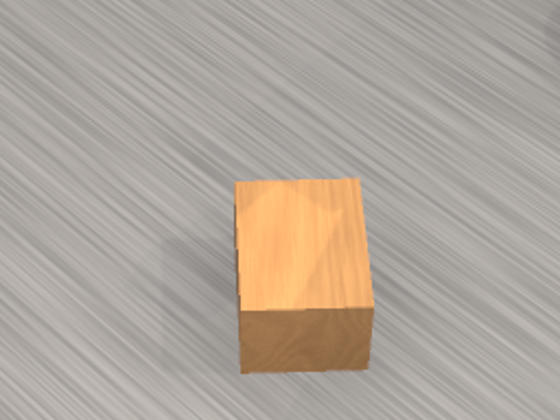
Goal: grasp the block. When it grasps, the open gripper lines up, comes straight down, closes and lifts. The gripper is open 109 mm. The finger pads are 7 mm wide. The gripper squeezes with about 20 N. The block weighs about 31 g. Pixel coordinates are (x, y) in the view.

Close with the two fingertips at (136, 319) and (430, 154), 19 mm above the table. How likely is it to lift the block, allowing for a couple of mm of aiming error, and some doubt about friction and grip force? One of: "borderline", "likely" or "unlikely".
borderline
